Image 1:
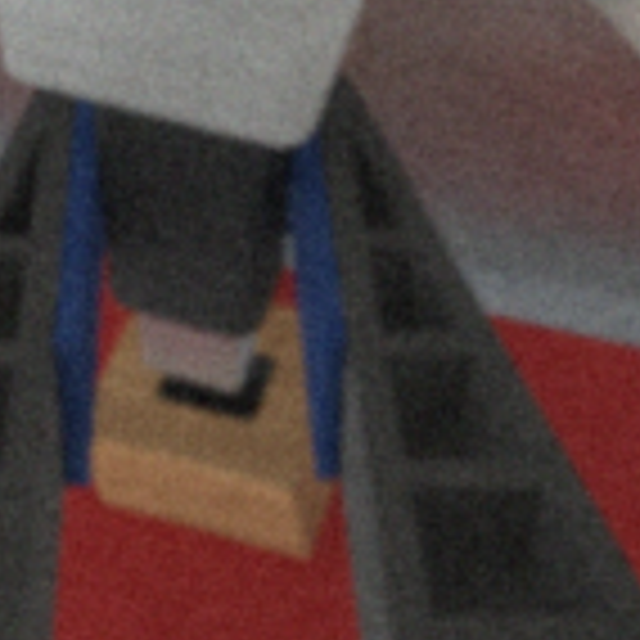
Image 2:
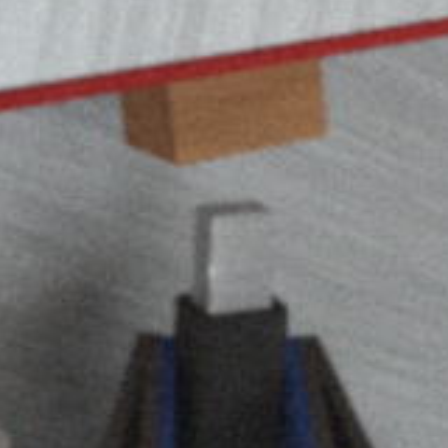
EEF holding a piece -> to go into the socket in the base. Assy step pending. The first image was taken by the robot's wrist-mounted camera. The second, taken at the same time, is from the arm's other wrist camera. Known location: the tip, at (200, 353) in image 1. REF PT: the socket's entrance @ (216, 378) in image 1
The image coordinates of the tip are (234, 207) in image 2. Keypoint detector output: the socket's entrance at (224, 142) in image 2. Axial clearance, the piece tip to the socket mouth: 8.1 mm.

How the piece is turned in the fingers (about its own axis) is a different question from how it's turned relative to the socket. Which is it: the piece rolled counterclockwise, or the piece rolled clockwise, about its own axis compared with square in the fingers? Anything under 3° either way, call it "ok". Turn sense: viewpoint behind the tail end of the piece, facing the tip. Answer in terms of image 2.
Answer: Clockwise
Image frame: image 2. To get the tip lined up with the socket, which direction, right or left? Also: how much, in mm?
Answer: Left, 0.4 mm
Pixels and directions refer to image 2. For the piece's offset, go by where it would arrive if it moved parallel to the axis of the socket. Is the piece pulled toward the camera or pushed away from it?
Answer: pulled
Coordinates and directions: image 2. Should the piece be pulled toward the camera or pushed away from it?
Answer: pushed
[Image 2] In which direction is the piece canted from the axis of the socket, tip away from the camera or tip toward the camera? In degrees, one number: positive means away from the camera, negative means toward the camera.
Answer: -0.2
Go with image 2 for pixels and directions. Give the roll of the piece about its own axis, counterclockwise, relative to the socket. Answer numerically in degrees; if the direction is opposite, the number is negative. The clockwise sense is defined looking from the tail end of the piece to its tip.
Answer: 1.9
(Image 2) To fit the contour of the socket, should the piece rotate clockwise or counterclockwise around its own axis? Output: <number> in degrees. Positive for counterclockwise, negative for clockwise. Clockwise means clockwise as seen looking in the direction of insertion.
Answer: -1.9
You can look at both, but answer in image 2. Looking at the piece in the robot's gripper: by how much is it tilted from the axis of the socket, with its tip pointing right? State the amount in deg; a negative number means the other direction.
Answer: 8.2
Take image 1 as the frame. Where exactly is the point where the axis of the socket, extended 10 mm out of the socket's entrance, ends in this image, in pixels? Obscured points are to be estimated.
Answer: (199, 319)
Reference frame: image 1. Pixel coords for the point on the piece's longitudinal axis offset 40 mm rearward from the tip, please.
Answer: (193, 40)
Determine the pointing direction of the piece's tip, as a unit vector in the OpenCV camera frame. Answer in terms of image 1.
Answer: [0.00, 0.65, 0.76]
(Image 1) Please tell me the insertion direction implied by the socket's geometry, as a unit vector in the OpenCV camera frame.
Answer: [0.14, 0.63, 0.76]
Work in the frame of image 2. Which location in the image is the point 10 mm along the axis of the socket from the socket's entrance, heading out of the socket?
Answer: (232, 218)
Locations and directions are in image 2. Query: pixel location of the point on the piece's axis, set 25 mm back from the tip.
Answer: (228, 401)
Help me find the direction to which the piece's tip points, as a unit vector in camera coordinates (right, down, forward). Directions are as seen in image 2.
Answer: [0.03, -1.00, -0.01]
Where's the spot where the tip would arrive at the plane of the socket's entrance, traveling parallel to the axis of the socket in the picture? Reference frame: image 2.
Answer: (227, 144)
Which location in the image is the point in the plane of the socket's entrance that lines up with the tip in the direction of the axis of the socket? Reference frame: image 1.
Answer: (213, 399)
